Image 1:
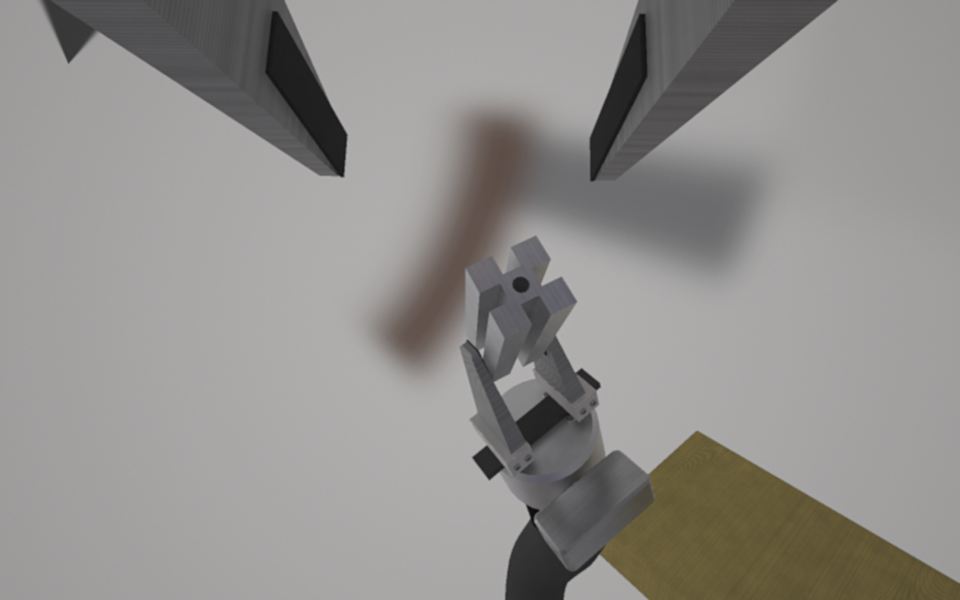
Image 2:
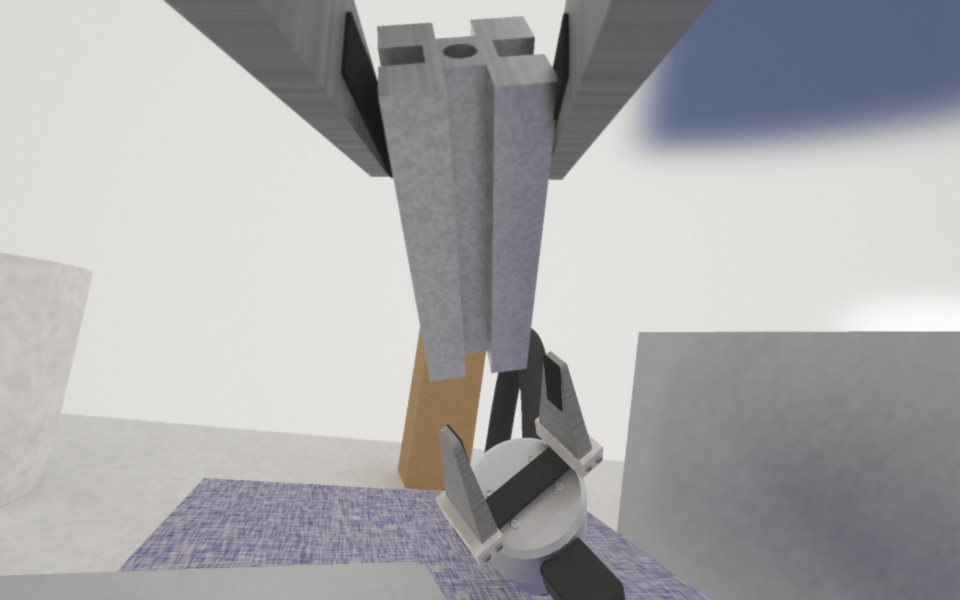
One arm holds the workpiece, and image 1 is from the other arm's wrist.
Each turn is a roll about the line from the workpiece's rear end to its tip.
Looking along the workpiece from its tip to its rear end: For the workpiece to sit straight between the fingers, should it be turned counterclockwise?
Yes
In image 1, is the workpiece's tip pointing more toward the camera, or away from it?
Toward
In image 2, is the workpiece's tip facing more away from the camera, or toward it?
Away
